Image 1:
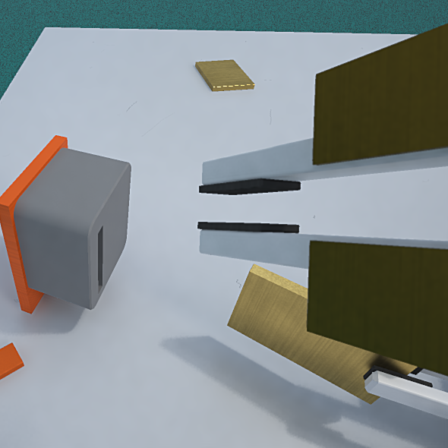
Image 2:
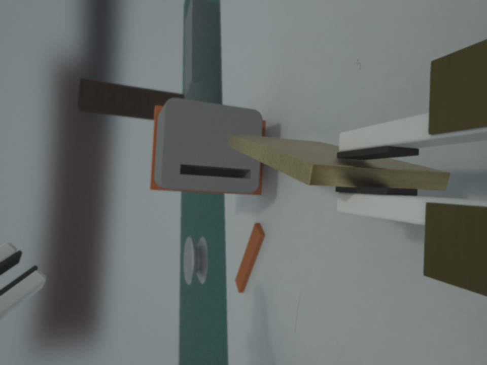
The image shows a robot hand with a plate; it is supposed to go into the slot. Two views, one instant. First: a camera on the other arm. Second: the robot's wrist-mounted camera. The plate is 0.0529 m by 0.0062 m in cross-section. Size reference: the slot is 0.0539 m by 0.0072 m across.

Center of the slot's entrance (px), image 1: (100, 262)
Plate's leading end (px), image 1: (239, 296)
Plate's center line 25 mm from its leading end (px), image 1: (284, 320)
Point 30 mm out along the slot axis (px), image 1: (150, 278)
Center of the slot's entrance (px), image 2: (216, 171)
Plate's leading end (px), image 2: (276, 143)
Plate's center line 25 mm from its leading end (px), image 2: (300, 151)
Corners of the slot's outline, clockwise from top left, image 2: (180, 164), (250, 169), (250, 178), (179, 174)
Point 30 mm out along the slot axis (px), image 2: (229, 171)
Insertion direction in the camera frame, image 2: [-0.35, -0.01, 0.94]
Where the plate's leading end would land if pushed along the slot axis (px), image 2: (230, 154)
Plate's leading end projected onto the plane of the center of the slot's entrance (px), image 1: (108, 256)

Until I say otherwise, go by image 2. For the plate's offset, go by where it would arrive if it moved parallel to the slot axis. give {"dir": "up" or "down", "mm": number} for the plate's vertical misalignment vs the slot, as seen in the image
{"dir": "up", "mm": 11.6}

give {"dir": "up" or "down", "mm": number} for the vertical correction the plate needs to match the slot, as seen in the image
{"dir": "down", "mm": 11.6}

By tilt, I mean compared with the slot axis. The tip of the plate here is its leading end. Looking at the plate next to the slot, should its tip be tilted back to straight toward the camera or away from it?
Its tip should be tilted back toward the camera.

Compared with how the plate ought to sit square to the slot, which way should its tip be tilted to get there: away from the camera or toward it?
Toward it

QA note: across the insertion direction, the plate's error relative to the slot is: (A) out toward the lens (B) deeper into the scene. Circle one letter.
B

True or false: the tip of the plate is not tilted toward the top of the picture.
False

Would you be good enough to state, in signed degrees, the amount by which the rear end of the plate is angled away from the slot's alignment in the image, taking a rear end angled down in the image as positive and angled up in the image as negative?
+13°

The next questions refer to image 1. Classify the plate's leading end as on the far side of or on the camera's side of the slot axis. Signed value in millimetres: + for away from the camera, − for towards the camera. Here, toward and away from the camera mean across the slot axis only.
+16.4

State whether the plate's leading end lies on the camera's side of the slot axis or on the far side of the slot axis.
Far side
